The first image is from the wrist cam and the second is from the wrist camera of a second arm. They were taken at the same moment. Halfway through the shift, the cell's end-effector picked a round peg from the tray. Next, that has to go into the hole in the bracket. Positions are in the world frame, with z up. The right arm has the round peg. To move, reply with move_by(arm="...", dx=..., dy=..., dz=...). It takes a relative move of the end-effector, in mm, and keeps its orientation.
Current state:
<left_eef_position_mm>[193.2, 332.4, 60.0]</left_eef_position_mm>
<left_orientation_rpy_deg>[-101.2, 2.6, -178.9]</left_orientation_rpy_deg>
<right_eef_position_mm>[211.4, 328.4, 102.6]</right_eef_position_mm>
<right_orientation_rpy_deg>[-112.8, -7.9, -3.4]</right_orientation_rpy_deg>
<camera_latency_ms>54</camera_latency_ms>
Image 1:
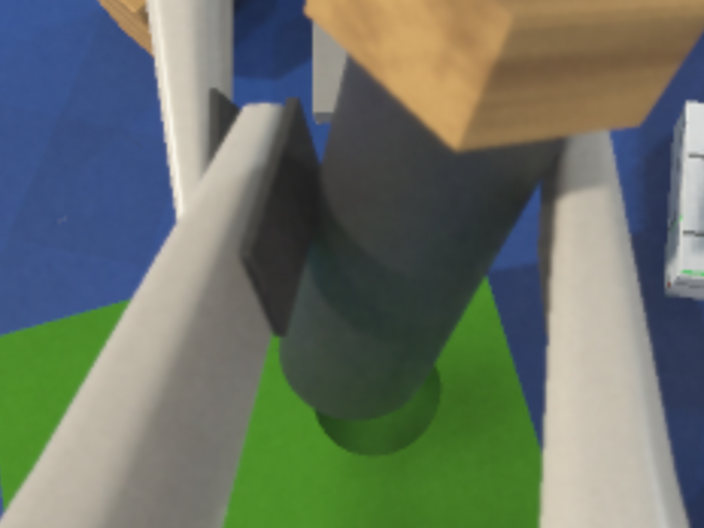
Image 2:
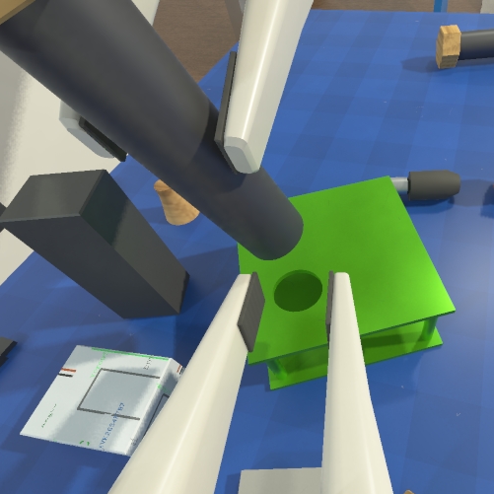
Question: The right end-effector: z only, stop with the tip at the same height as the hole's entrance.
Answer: move_by(arm="right", dx=0.0, dy=0.0, dz=-31.9)
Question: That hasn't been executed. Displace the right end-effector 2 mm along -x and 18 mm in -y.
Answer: move_by(arm="right", dx=-2.0, dy=-18.0, dz=0.0)
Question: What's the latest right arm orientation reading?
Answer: [-112.8, -7.9, -3.4]
